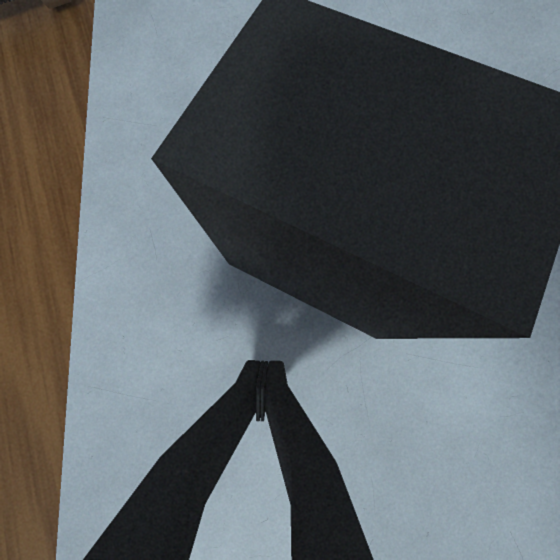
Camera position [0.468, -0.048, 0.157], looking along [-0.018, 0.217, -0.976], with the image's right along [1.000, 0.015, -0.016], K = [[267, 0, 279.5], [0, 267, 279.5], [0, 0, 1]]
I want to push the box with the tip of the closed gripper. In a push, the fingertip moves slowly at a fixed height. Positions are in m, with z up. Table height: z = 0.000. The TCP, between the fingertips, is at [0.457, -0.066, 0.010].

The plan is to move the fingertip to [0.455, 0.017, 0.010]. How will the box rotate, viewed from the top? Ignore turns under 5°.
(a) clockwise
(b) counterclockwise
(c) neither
a
